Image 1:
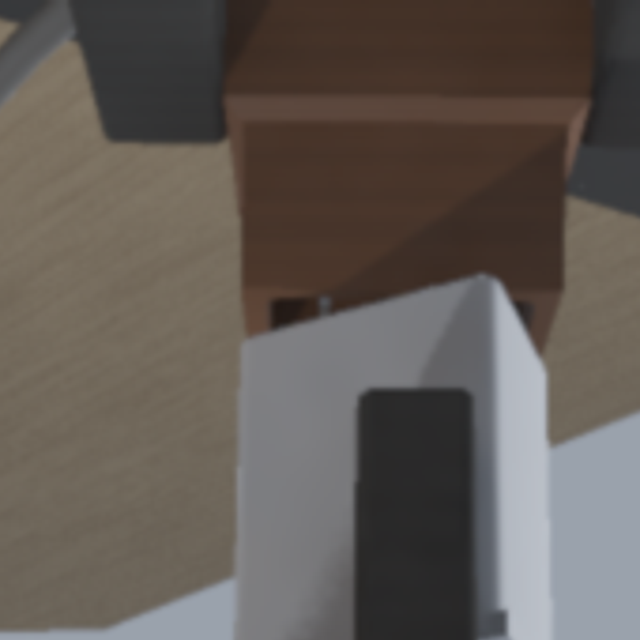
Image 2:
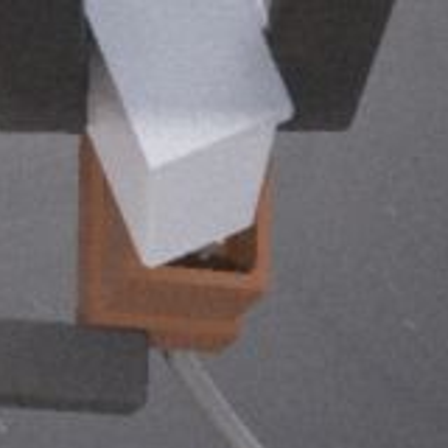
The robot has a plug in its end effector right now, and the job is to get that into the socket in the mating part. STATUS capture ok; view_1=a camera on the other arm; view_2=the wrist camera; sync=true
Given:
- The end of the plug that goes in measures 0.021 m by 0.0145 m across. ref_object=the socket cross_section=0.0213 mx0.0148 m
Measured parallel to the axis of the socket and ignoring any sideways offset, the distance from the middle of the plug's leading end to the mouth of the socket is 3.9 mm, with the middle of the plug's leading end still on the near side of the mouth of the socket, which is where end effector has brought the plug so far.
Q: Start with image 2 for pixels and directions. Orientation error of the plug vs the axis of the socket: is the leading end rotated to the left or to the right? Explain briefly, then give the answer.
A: Leading end at [168, 167]
20 mm back along its center line: [174, 82]
If it were straight, that would be at [223, 88]
The difference has a component of 47.3 px to the left
At about 9.1 px/mm, that's 47.3 / 9.1 = 5.2 mm
Its tail end leans asin(5.2 / 20) = 15° that way, so its leading end points to the right
=> right
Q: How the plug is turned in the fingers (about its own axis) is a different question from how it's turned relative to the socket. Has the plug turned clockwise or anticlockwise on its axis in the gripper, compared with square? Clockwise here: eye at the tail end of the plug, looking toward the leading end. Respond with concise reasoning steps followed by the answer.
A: Across its leading end, its midline runs from [112, 191] to [224, 143]
Square in the fingers, that would run from [108, 168] to [228, 167]
So it's rolled about 23° anticlockwise
=> anticlockwise
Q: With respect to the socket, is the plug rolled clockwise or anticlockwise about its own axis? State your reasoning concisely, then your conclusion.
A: Across its leading end, its midline runs from [112, 191] to [224, 143]
Matched to the socket, that would run from [108, 168] to [228, 167]
So it's rolled about 23° anticlockwise
=> anticlockwise
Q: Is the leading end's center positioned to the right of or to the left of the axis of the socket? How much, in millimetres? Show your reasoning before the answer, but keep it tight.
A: Leading end at [168, 167], socket at [202, 183]
Gap along the axis ≈ 3.9 mm
Pushed straight in, it lands at [159, 181]
Its miss has a component of 43.1 px to the left
Scale that way ≈ 7.76 px/mm
Offset = 43.1 / 7.76 = 5.6 mm
=> 5.6 mm left
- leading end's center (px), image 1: [394, 358]
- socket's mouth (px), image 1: [397, 334]
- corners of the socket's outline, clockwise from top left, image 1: [263, 297], [537, 300], [517, 367], [270, 364]
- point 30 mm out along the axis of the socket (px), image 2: [295, 63]
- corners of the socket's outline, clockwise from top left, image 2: [146, 90], [259, 104], [256, 275], [143, 264]
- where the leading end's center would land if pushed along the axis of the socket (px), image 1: [395, 308]
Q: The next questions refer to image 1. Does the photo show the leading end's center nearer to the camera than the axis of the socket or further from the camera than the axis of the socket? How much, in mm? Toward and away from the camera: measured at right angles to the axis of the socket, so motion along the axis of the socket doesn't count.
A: 5.6 mm nearer
